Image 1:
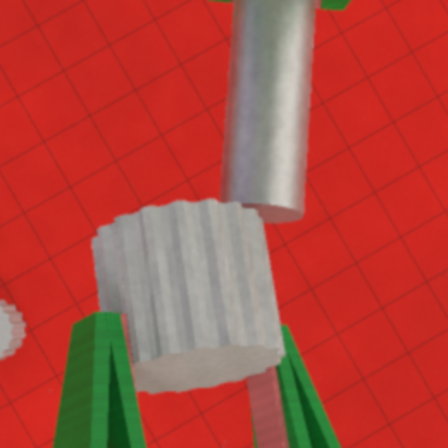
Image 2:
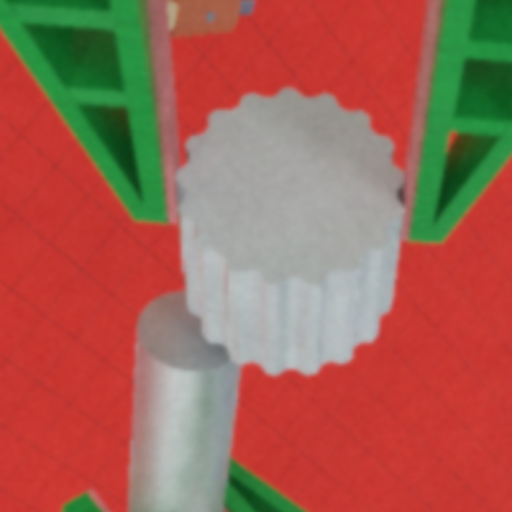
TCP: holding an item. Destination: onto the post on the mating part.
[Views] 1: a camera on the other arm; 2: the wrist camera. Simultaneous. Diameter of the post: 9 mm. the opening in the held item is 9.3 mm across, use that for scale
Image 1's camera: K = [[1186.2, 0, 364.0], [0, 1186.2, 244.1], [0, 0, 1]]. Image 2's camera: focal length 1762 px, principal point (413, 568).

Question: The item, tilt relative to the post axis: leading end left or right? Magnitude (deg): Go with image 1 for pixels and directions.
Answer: Left, 12°
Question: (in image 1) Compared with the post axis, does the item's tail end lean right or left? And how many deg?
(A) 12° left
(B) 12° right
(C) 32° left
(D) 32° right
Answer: B
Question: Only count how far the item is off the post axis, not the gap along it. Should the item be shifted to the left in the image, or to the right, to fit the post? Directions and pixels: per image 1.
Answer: It should be shifted to the right.
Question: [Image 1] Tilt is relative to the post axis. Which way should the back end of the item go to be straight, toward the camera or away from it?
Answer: Away from the camera, by 8°.
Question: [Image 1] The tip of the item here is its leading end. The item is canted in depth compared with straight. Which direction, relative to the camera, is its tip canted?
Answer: Away from the camera
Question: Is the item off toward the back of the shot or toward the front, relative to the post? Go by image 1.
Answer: Toward the front
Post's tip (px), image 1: (261, 213)
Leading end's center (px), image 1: (178, 232)
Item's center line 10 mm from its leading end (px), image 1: (191, 324)
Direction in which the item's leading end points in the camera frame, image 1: [-0.18, -0.93, 0.31]
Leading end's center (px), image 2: (289, 282)
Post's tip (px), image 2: (191, 330)
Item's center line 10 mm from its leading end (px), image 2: (290, 218)
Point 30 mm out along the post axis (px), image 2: (217, 40)
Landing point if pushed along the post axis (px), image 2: (285, 306)
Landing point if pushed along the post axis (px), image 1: (180, 203)
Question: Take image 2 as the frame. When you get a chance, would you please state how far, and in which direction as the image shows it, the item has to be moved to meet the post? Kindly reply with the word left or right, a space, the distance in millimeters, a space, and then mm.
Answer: left 8 mm
